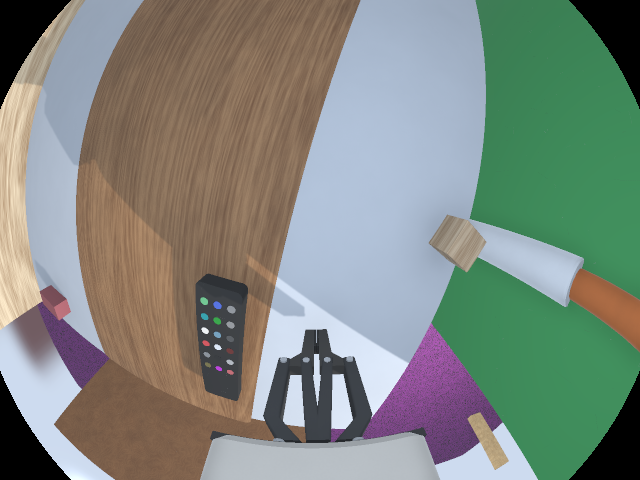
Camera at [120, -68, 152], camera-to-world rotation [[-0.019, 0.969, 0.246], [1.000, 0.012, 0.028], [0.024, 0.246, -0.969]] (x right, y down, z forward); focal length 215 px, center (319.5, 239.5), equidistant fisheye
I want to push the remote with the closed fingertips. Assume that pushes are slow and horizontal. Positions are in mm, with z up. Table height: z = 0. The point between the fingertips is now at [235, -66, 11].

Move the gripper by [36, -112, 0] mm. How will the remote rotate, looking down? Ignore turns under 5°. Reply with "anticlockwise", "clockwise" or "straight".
anticlockwise
